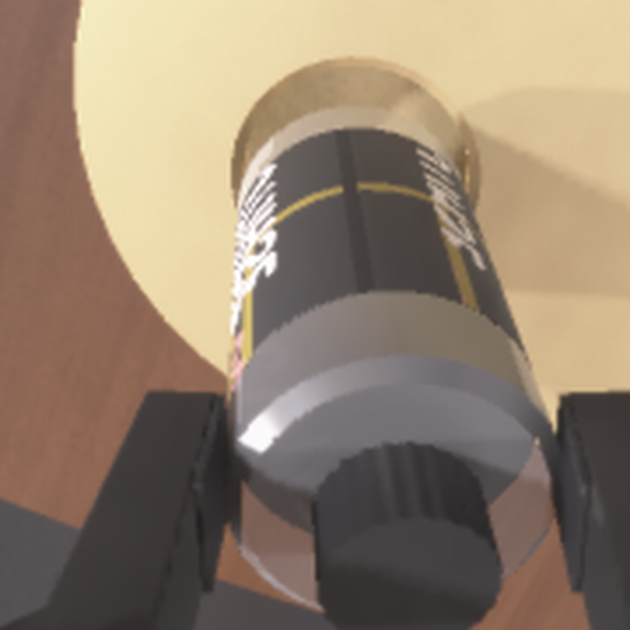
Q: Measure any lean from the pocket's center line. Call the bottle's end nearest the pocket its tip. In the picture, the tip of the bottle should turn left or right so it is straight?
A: right
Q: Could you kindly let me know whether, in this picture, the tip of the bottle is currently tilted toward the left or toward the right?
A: The tip is tilted toward the left.
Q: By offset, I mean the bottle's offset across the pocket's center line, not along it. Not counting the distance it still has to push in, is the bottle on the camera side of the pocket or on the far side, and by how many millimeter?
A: On the far side, 1.3 mm.
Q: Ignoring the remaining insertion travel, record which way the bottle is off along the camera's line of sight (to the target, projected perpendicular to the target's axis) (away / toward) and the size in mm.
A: Away, 1.3 mm
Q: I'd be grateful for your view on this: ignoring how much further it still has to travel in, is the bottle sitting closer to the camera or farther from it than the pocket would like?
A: farther
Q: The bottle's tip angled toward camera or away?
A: toward
